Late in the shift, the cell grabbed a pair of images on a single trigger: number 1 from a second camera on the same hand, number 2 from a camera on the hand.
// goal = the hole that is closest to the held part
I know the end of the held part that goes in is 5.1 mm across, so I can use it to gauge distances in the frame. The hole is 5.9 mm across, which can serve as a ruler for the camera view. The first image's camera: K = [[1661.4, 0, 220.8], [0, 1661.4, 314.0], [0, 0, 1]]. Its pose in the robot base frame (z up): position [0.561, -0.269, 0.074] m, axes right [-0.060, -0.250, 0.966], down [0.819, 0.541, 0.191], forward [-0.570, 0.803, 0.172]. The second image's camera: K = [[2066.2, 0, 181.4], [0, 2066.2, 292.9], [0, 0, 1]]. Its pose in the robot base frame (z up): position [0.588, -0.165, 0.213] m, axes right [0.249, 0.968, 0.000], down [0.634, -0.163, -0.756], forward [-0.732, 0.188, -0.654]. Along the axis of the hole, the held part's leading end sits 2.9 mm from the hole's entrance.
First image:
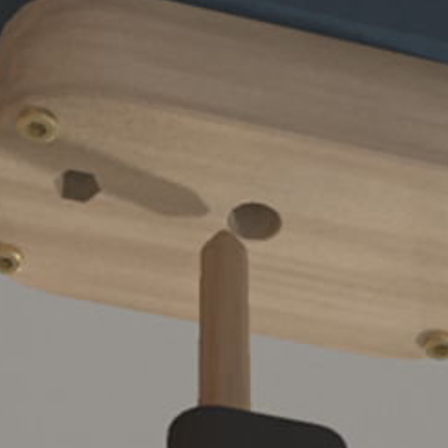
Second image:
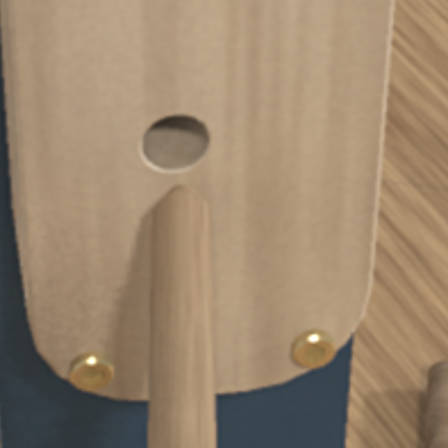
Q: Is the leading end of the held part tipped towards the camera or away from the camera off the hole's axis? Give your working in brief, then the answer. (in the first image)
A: Leading end at x=224, y=237
20 mm back along its center line: x=224, y=364
If it were straight, that would be at x=217, y=383
The difference has a component of 18.3 px towards the camera
At about 6.31 px/mm, that's 18.3 / 6.31 = 2.9 mm
Its tail end leans asin(2.9 / 20) = 8° that way, so its leading end points away from the camera
=> away

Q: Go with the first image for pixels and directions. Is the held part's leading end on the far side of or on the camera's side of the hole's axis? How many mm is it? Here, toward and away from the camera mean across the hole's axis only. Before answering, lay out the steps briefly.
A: The first image: leading end at x=224, y=237, hole at x=253, y=222
The second image: leading end at x=181, y=193, hole at x=175, y=144
Let g be the gap along the axis, d the offset away from the first image's camera, and s the offset to the right in the first image
s ≈ -3.1 mm
In the first image it looks 1.6 mm out along the axis: 0.72 g + 0.69 d + 0.01 s = 1.6
In the second image it looks -0.5 mm across the axis (right is positive): 1.0 d - 0.05 s = -0.5
Solving: g = 2.9 mm, d = -0.7 mm
=> 0.7 mm to the camera's side

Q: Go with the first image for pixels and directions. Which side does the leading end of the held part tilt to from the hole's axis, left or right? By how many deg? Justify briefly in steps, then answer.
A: Leading end at x=224, y=237
20 mm back along its center line: x=224, y=364
If it were straight, that would be at x=217, y=383
The difference has a component of 6.3 px right
At about 10.12 px/mm, that's 6.3 / 10.12 = 0.6 mm
Its tail end leans asin(0.6 / 20) = 2° that way, so its leading end points left
=> 2 degrees left

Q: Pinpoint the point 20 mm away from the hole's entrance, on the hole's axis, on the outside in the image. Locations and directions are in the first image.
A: x=248, y=366

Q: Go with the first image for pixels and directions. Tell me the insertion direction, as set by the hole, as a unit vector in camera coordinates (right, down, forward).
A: [0.03, -0.76, 0.65]

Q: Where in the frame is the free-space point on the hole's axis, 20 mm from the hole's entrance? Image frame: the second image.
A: x=212, y=294

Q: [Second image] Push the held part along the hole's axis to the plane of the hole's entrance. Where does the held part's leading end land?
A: x=176, y=173

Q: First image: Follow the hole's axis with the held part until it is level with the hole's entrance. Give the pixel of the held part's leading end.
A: x=224, y=217
